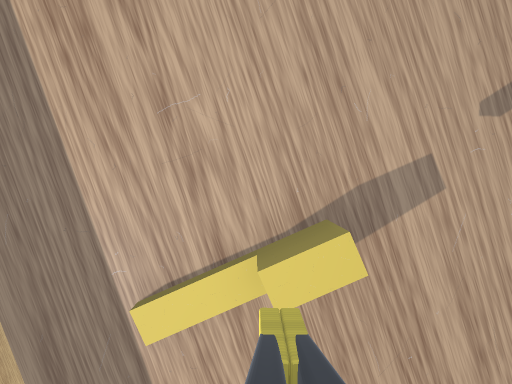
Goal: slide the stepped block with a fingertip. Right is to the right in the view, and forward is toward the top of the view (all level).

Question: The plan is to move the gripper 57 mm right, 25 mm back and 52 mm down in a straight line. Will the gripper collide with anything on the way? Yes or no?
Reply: No
